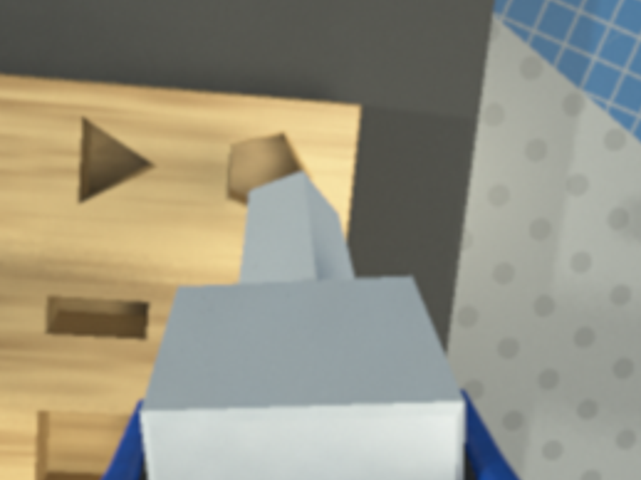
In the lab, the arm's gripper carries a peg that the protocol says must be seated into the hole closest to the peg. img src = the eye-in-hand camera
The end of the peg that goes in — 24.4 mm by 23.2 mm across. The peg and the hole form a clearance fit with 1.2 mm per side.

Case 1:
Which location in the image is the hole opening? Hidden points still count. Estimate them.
(266, 175)
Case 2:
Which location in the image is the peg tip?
(290, 215)
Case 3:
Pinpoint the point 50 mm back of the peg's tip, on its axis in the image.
(294, 299)
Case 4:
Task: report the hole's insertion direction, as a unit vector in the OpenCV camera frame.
[-0.06, -0.16, 0.98]
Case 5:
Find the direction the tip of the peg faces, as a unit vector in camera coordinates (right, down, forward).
[0.05, -0.31, 0.95]
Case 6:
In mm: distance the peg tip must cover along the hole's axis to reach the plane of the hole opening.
Unclear when looking along the axis: about 39 to 63 mm. A side view would settle it.
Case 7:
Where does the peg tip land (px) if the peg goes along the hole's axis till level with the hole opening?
(273, 191)
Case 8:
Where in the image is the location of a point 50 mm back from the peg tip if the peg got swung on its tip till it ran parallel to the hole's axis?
(323, 263)
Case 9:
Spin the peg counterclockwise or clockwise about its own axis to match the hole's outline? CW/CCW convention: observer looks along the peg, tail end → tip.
Clockwise
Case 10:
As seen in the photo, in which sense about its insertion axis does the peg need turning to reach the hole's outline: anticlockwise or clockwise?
clockwise
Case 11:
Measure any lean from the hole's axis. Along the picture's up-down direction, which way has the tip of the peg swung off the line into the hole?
Upward
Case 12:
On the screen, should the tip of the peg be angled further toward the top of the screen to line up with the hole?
No
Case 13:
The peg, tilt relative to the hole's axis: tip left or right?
Right
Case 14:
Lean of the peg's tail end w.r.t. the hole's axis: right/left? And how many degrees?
Left, 6°
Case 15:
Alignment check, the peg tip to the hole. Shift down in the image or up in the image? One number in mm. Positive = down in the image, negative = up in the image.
-5.2
